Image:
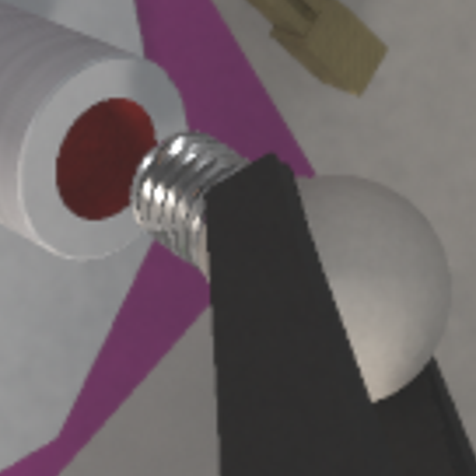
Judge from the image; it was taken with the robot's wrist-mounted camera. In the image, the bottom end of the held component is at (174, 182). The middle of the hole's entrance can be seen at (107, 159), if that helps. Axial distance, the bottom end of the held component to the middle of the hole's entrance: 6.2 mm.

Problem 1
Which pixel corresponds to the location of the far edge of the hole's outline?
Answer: (148, 179)

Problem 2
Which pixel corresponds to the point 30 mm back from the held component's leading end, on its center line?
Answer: (368, 313)

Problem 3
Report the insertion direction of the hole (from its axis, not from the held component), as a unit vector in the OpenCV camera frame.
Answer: [-0.49, -0.33, 0.81]

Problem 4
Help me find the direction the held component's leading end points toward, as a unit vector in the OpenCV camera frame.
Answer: [-0.45, -0.42, 0.79]

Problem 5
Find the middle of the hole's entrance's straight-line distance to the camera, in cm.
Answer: 18.7 cm

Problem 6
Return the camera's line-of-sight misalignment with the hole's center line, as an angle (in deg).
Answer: 43 degrees

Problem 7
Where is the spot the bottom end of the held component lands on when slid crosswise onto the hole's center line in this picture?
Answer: (144, 177)

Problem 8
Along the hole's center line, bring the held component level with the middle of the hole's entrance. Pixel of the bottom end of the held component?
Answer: (136, 164)

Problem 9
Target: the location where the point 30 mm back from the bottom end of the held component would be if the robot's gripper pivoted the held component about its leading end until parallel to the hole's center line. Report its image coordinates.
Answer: (384, 283)

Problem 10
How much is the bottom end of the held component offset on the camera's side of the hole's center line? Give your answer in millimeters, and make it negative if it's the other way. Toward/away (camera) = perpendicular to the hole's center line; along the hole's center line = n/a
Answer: -4.1

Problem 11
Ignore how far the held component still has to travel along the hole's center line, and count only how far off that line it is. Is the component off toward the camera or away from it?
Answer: away

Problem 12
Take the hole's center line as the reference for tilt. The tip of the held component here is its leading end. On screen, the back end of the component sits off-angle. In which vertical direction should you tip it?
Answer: Up
